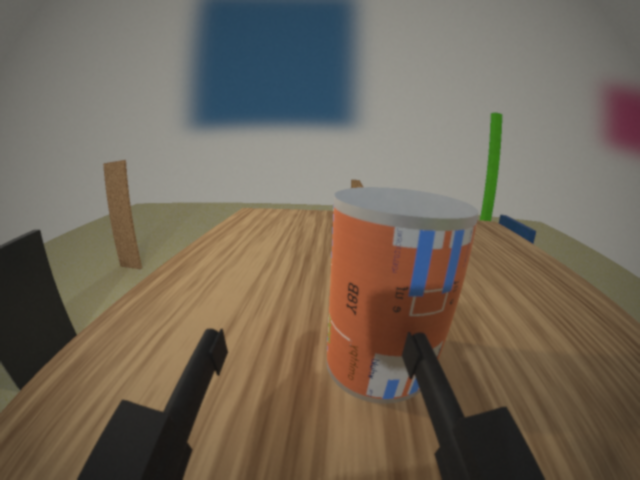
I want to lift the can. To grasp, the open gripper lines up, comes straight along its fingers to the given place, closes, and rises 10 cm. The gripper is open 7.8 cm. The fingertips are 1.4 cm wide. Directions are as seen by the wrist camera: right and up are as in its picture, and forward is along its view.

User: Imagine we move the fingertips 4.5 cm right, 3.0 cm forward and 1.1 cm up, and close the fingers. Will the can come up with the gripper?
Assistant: Yes.

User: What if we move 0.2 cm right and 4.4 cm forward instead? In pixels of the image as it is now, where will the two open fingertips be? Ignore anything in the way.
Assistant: (254, 314) and (385, 316)

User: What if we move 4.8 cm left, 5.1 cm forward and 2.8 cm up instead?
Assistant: (183, 263) and (302, 268)

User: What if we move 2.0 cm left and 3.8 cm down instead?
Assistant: (198, 403) and (356, 415)

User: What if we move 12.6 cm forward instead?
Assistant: (273, 289) and (361, 291)

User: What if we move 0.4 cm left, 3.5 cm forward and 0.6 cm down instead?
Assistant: (241, 328) and (379, 331)

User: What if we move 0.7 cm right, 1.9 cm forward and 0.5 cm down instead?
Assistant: (252, 336) and (406, 337)

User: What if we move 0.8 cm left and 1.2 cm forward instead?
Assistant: (219, 330) and (381, 336)

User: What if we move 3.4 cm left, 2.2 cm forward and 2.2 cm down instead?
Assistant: (187, 357) and (325, 369)
